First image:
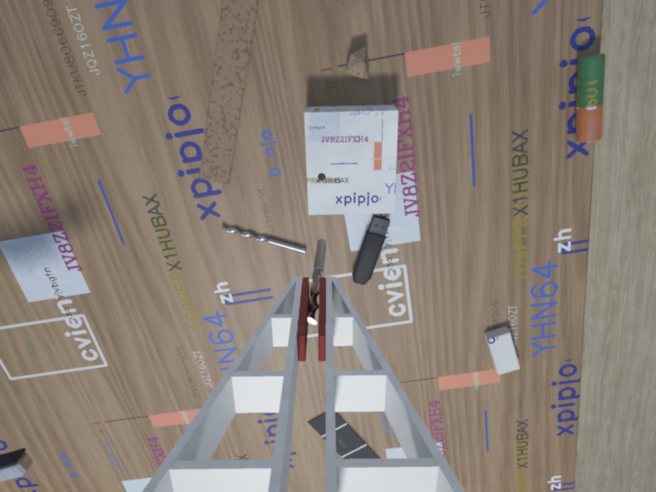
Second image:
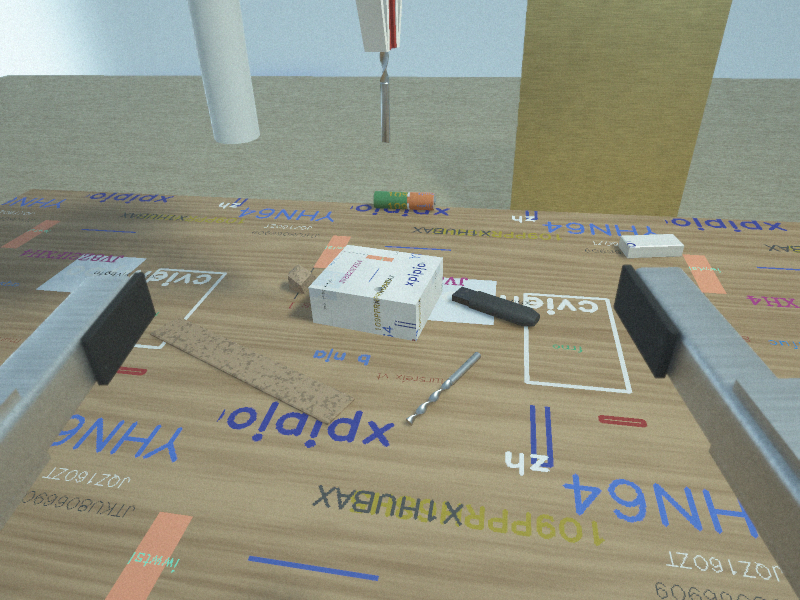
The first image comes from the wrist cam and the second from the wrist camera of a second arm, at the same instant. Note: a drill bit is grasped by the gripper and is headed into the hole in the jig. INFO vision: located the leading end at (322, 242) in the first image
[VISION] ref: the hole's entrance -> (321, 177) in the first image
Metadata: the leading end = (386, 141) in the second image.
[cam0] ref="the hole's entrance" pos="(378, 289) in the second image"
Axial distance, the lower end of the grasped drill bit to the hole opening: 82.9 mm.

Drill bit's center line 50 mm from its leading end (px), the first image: (313, 302)
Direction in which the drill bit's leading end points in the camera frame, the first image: [0.05, -0.44, 0.89]
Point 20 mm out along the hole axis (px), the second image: (376, 257)
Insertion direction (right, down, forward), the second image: [0.03, 0.84, 0.54]
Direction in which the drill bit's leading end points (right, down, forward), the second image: [0.01, 0.82, 0.58]
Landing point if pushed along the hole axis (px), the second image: (392, 289)
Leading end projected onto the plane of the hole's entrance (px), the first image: (324, 188)
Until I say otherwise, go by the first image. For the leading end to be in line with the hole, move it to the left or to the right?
Left
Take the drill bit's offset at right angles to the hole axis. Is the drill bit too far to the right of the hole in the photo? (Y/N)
Y
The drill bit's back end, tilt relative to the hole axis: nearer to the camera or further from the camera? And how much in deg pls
Further, 2°
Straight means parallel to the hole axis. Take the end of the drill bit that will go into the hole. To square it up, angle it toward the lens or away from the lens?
Away from the lens
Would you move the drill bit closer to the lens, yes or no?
Yes
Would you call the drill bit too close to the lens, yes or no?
No
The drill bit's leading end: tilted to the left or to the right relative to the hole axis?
Right
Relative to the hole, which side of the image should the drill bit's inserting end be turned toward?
Left
